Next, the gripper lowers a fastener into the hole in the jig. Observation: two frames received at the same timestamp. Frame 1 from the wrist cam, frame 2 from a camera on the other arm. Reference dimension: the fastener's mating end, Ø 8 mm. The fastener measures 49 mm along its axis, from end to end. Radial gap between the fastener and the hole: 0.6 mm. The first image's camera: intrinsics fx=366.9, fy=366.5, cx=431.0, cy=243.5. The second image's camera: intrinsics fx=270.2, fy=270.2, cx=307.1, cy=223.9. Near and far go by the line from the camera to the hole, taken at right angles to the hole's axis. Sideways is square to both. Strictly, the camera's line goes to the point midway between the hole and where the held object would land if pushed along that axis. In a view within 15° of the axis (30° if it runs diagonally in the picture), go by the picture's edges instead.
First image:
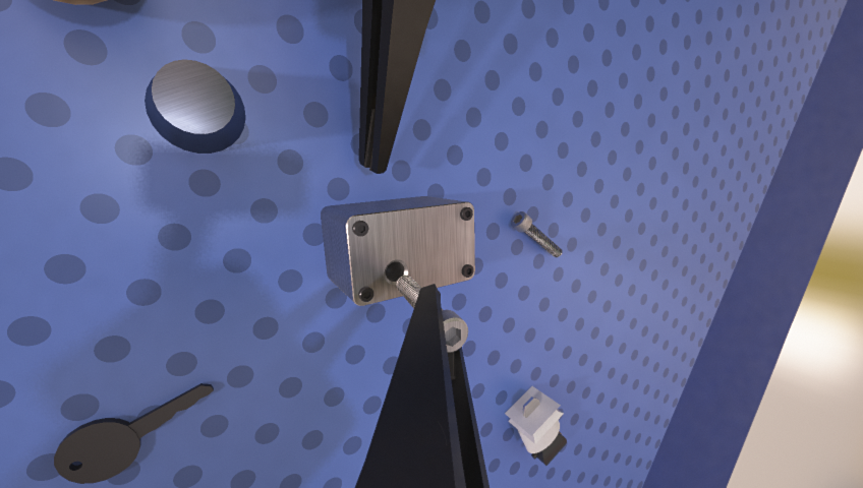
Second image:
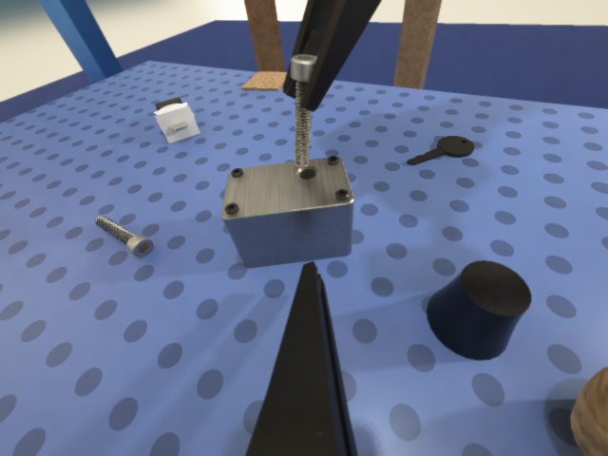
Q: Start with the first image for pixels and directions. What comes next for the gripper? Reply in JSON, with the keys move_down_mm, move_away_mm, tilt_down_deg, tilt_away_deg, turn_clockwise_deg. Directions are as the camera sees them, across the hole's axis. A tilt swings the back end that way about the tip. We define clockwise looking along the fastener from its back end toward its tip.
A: {"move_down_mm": -2.4, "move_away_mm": -4.9, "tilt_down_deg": -8, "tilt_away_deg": 5, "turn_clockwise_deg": 0}
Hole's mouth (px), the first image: (396, 272)
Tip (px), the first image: (404, 283)
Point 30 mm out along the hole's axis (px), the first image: (430, 292)
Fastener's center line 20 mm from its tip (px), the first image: (420, 301)
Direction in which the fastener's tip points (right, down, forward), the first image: [-0.38, -0.25, 0.89]
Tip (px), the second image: (301, 163)
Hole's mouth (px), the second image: (307, 172)
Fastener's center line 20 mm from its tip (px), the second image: (303, 127)
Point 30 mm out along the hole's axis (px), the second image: (301, 118)
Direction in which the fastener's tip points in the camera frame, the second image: [-0.05, 0.72, 0.69]
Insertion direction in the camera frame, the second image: [0.09, 0.67, 0.74]
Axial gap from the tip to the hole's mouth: 2.7 mm
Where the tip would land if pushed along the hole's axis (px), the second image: (302, 167)
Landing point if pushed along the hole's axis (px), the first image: (401, 281)
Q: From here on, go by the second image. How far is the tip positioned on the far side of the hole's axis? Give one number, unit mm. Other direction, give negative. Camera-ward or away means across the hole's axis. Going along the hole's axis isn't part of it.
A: +4.9
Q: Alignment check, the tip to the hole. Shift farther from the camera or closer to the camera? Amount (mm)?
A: 4.9 mm closer
